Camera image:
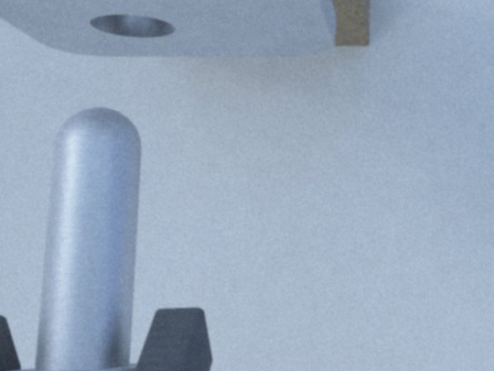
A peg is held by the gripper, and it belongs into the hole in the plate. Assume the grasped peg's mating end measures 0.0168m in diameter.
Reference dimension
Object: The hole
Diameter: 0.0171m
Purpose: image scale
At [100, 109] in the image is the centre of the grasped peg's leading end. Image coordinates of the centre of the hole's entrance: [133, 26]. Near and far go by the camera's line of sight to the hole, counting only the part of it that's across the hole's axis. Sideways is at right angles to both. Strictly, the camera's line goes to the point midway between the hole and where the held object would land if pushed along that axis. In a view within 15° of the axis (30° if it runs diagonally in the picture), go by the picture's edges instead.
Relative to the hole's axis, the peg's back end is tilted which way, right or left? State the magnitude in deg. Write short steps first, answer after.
Leading end at [100, 109]
30 mm back along its center line: [90, 257]
If it were straight, that would be at [87, 258]
The difference has a component of 2.8 px right
At about 5.43 px/mm, that's 2.8 / 5.43 = 0.5 mm
Its back end leans asin(0.5 / 30) = 1° that way, so its leading end points left
Final answer: 1° right
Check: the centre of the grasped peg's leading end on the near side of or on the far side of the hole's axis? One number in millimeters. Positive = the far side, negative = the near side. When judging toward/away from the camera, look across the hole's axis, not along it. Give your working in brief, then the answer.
Leading end at [100, 109], hole at [133, 26]
Gap along the axis ≈ 17.6 mm
Pushed straight in, it lands at [107, 26]
Its miss has a component of 2.4 px to the far side
Scale that way ≈ 1.27 px/mm
Offset = 2.4 / 1.27 = 1.9 mm
Final answer: +1.9
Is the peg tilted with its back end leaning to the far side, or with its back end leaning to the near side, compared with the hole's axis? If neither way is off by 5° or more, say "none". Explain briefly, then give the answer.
If it were straight, the peg would be seen about 80° from end-on
It's seen about 77° from end-on
Its back end leans 80 - 77 = 3° to the near side, so its leading end points to the far side
Final answer: none
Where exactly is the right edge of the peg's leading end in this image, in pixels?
[109, 109]
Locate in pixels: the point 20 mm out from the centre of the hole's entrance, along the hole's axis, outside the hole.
[126, 120]
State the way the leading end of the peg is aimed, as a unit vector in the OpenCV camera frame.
[-0.04, -0.96, 0.27]
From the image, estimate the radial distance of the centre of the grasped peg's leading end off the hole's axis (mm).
5.4
